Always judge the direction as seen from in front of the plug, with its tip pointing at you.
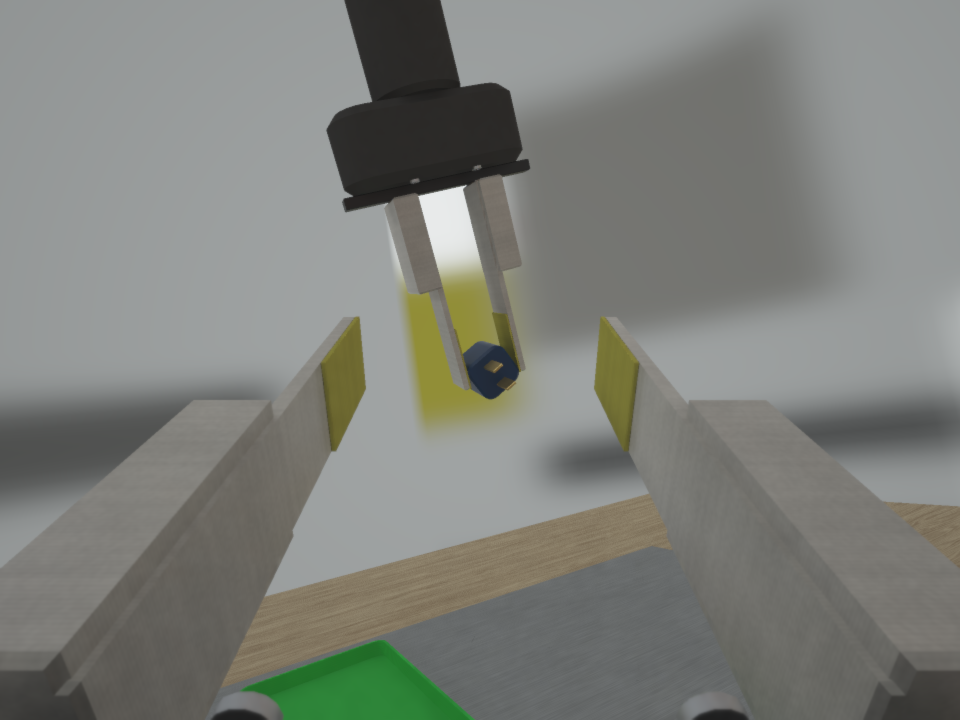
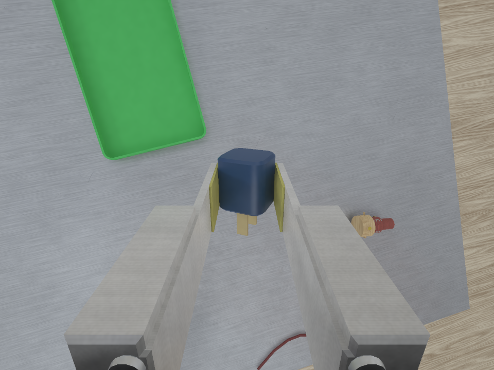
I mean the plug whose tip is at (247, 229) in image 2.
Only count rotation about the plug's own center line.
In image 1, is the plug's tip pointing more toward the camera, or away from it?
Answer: Toward

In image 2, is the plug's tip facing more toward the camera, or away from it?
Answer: Away

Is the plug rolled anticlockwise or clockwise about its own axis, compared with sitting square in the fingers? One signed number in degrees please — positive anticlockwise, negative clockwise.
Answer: 23
